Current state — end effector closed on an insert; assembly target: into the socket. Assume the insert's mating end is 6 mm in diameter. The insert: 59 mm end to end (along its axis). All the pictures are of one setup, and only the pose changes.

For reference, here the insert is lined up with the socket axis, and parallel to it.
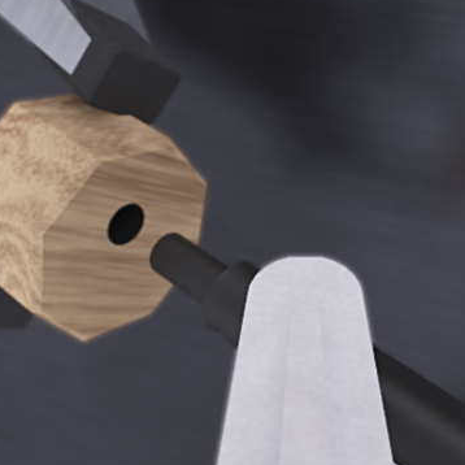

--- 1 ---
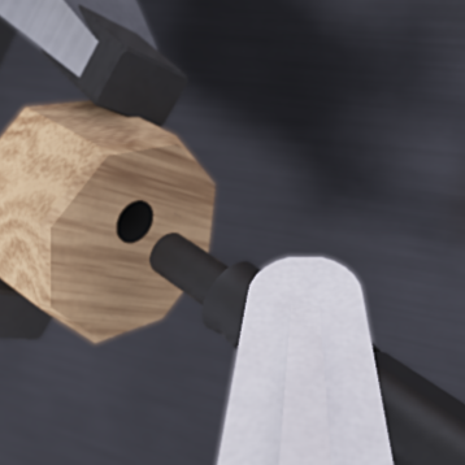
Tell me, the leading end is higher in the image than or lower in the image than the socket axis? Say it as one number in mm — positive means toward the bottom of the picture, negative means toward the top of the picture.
1.3
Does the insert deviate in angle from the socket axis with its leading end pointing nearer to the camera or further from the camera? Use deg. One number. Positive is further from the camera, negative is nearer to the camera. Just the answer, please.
-4.4

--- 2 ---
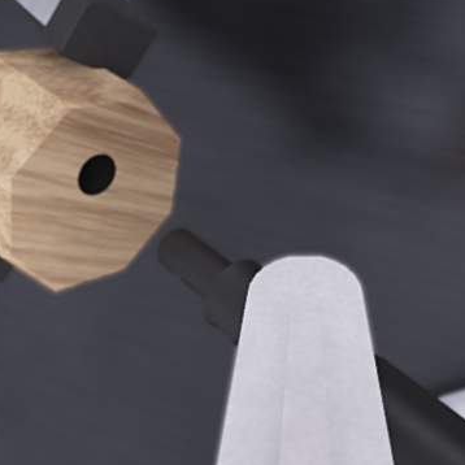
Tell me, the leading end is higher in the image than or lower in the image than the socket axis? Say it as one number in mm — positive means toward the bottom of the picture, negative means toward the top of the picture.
1.8
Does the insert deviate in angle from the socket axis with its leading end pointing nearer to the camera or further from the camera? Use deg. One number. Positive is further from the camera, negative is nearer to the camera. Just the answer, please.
1.1

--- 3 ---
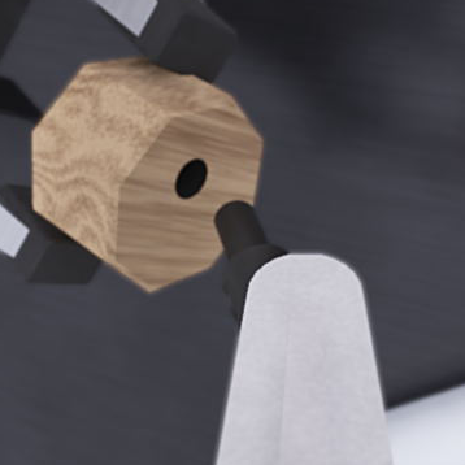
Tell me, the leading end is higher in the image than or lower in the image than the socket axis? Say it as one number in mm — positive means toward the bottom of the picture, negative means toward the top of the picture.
1.4
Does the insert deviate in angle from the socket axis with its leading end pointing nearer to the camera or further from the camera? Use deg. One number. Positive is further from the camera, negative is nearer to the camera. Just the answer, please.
20.6
